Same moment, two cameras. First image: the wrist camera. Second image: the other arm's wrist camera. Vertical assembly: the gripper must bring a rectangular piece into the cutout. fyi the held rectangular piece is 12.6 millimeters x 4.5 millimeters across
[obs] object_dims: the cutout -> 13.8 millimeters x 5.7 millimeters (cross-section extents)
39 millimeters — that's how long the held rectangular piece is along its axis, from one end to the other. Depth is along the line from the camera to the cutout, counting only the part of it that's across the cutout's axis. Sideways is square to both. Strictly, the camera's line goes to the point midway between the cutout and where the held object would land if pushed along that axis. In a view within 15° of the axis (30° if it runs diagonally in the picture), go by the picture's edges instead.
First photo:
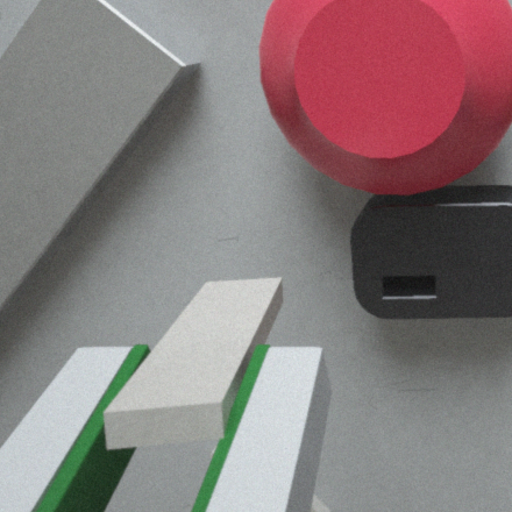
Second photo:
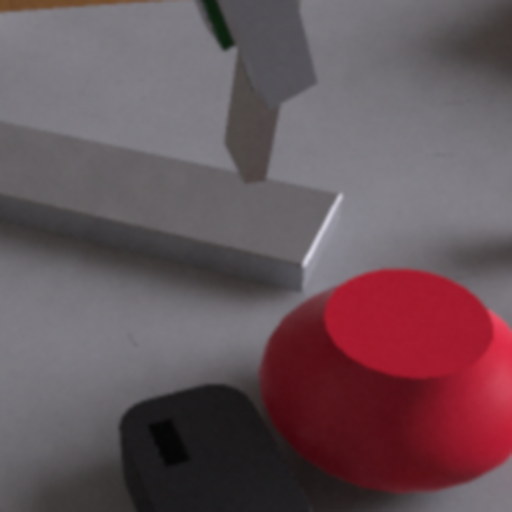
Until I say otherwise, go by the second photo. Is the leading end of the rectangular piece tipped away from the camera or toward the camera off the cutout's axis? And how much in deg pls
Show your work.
Leading end at (244, 161)
10 mm back along its center line: (251, 120)
If it were straight, that would be at (246, 115)
The difference has a component of 3.4 px toward the camera
At about 2.67 px/mm, that's 3.4 / 2.67 = 1.3 mm
Its tail end leans asin(1.3 / 10) = 7° that way, so its leading end points away from the camera
So: 7° away
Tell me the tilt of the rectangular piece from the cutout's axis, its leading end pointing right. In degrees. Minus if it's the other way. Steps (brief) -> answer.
Leading end at (244, 161)
10 mm back along its center line: (251, 120)
If it were straight, that would be at (246, 115)
The difference has a component of 5.4 px right
At about 5.15 px/mm, that's 5.4 / 5.15 = 1.0 mm
Its tail end leans asin(1.0 / 10) = 6° that way, so its leading end points left
So: -6
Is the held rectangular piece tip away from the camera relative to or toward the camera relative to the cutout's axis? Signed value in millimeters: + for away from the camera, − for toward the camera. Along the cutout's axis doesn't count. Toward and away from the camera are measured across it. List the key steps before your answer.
The second photo: leading end at (244, 161), cutout at (167, 441)
The first photo: leading end at (245, 292), cutout at (408, 287)
Let g be the gap along the axis, d the offset away from the second photo's camera, and s the offset to the right in the second photo
s ≈ 16.3 mm
In the second photo it looks 55.8 mm out along the axis: 0.68 g + 0.73 d - 0.04 s = 55.8
In the first photo it looks -27.0 mm across the axis (right is positive): -1.0 d + 0.02 s = -27.0
Solving: g = 53.7 mm, d = 27.3 mm
So: 27.3
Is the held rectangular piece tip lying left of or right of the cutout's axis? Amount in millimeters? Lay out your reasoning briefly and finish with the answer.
Leading end at (244, 161), cutout at (167, 441)
Gap along the axis ≈ 53.6 mm
Pushed straight in, it lands at (237, 358)
Its miss has a component of 69.7 px right
Scale that way ≈ 4.29 px/mm
Offset = 69.7 / 4.29 = 16.2 mm
So: 16.2 mm right
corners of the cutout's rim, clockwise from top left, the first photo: (382, 277), (434, 276), (435, 296), (383, 297)
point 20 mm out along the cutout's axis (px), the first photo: (396, 324)
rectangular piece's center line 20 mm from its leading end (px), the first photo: (212, 346)
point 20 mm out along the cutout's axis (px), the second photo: (165, 376)
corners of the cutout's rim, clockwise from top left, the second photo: (146, 423), (170, 417), (190, 459), (165, 466)
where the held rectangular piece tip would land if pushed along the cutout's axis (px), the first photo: (326, 198)
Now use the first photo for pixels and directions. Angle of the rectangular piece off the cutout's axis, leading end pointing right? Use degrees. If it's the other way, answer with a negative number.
-6
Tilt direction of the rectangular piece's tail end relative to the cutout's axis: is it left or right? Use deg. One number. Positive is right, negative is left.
6
